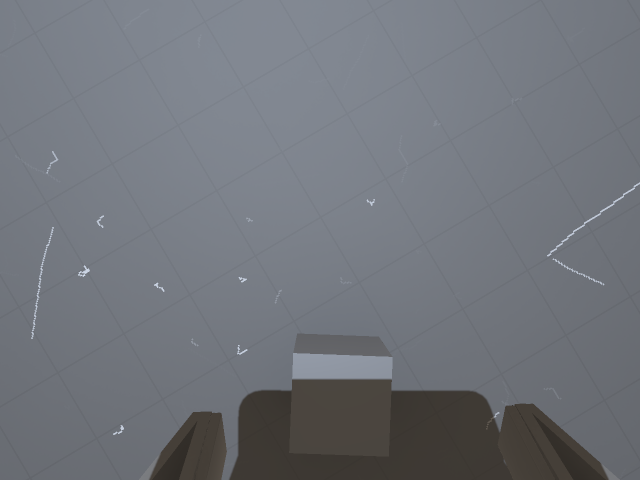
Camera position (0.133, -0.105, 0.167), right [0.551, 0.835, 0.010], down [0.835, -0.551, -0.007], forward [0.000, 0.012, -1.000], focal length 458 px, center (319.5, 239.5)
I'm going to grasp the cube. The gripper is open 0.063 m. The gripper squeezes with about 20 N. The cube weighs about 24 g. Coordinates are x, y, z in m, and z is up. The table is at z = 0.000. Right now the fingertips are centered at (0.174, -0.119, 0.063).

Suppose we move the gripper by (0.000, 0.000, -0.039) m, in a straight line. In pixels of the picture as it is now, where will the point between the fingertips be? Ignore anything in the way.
(350, 378)

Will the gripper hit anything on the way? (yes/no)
no
